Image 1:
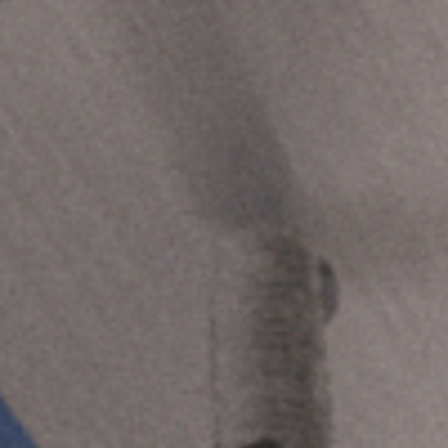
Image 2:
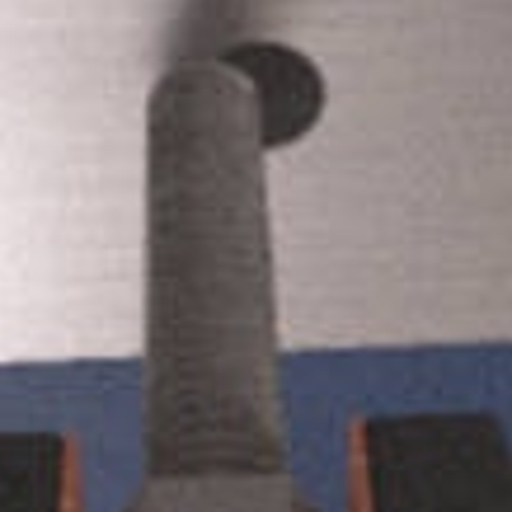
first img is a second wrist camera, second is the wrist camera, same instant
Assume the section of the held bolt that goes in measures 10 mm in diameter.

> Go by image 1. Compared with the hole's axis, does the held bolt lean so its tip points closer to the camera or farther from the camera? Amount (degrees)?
0°
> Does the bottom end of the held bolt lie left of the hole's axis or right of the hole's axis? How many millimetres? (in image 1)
1.0 mm left
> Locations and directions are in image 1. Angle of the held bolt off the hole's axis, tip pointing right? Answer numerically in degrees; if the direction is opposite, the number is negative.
0
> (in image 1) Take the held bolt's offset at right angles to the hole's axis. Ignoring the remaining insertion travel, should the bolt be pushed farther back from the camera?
Yes.
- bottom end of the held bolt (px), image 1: (266, 268)
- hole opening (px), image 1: (278, 295)
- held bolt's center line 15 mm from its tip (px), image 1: (269, 367)
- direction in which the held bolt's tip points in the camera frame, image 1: [-0.05, -0.46, 0.89]
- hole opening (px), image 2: (260, 96)
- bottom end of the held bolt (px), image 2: (202, 106)
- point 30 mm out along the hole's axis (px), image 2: (277, 315)
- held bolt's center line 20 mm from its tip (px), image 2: (207, 248)
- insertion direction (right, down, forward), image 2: [-0.05, -0.46, 0.89]
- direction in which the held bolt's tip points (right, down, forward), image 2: [-0.05, -0.46, 0.89]
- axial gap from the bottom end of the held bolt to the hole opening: 3.3 mm
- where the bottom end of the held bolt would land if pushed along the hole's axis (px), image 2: (202, 85)
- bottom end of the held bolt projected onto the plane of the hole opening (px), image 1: (265, 248)
